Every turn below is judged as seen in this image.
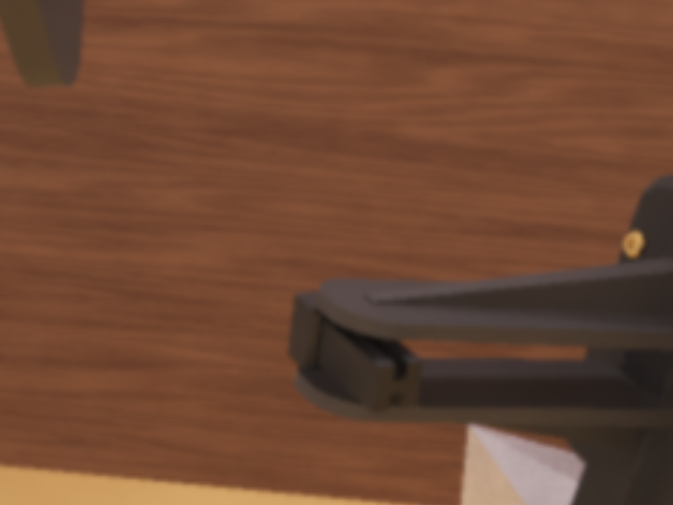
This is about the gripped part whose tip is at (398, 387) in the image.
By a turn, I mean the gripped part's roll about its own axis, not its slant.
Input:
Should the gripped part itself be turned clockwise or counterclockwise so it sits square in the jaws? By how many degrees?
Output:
Clockwise, 9 deg
